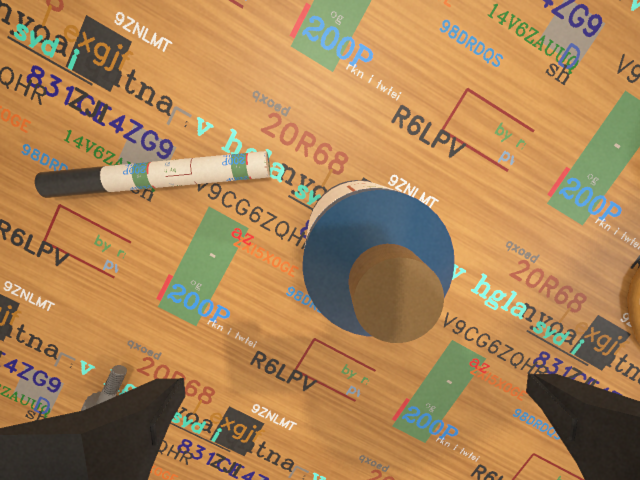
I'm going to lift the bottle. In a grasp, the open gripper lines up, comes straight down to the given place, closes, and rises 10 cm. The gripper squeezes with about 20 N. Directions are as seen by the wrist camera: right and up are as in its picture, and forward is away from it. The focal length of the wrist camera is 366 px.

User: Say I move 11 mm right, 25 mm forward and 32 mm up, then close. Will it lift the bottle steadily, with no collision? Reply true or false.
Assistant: true

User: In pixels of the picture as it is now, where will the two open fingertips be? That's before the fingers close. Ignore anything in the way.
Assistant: (240, 272) and (518, 269)

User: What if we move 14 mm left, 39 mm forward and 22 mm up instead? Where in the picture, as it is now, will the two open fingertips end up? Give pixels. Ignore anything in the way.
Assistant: (186, 294) and (438, 291)

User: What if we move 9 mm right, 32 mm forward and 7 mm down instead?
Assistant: (237, 370) and (502, 367)

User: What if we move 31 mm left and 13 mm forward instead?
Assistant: (107, 370) and (411, 367)

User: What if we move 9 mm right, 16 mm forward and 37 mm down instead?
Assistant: (227, 475) and (525, 471)

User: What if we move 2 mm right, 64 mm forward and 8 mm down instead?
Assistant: (239, 349) and (453, 346)

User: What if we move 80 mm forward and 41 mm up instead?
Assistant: (242, 245) and (438, 242)

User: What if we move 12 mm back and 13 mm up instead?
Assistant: (167, 355) and (552, 350)
